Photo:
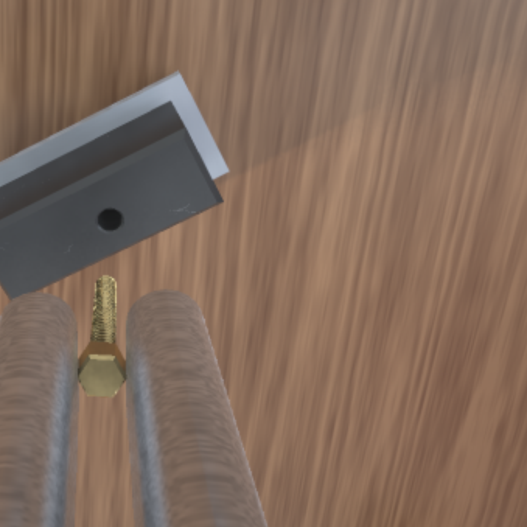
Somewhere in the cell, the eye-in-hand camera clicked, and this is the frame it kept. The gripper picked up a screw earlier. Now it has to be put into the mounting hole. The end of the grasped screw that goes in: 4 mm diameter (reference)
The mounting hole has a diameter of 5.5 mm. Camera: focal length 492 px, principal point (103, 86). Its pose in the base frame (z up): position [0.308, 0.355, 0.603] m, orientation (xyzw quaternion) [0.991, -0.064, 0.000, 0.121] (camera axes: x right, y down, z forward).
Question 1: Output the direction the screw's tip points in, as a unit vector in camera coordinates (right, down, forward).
[0.03, -0.13, 0.99]

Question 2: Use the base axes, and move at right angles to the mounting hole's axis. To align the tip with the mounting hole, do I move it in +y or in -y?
+y

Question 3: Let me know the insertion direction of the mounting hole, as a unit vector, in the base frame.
[0.00, 0.00, -1.00]

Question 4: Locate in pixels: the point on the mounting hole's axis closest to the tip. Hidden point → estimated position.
(113, 275)

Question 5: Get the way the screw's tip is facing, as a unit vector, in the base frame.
[0.03, -0.12, -0.99]

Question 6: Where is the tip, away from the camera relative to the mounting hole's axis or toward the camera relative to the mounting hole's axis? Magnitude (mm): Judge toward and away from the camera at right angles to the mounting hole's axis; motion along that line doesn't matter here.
away, 2 mm

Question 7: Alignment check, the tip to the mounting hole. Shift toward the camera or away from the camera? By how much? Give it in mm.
toward, 2 mm

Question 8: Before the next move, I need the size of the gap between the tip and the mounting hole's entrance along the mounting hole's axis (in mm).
20 mm

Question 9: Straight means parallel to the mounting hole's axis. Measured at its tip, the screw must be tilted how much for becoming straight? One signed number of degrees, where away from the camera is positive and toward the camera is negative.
-7°

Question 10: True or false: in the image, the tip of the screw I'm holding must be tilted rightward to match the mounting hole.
False

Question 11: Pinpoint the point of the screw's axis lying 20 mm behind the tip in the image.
(102, 357)

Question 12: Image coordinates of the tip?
(106, 285)

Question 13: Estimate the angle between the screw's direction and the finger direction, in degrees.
7°

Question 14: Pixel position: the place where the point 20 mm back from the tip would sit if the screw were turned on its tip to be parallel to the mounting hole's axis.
(108, 371)

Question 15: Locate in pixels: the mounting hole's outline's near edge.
(109, 209)

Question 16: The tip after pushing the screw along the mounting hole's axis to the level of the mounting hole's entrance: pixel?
(104, 228)

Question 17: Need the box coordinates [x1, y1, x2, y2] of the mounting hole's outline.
[97, 209, 122, 232]

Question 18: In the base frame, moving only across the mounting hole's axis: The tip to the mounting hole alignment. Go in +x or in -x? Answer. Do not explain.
+x

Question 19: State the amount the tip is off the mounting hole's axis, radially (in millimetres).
2 mm
